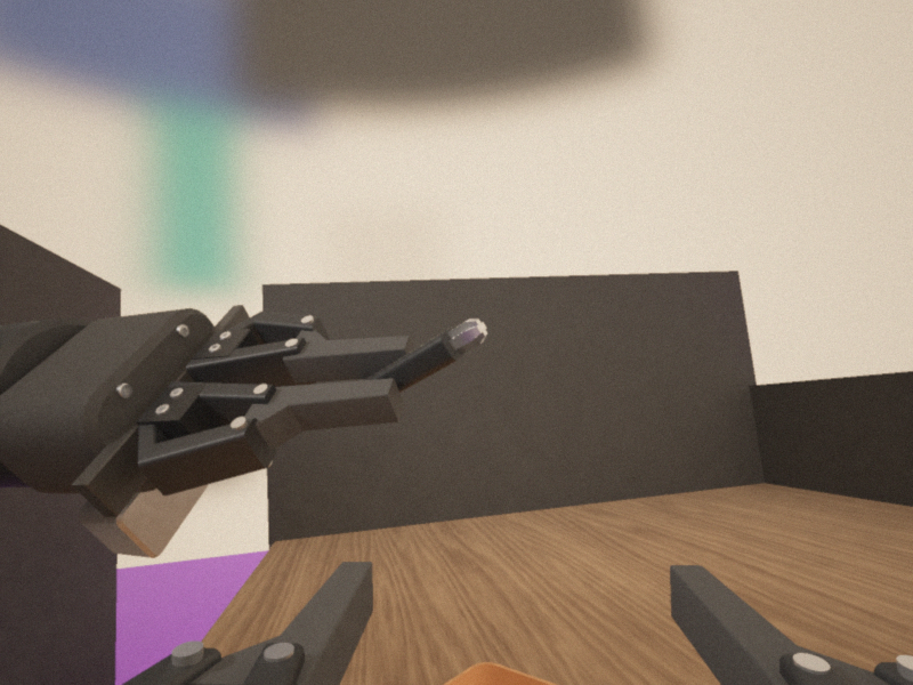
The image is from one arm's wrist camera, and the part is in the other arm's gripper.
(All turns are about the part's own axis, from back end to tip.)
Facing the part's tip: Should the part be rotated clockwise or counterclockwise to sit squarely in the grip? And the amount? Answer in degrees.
counterclockwise, 24 degrees
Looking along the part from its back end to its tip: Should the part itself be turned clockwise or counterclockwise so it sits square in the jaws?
clockwise
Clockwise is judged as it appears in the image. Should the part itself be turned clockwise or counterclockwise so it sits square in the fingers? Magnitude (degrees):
counterclockwise, 24 degrees
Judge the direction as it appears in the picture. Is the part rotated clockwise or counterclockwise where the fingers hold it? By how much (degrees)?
clockwise, 24 degrees
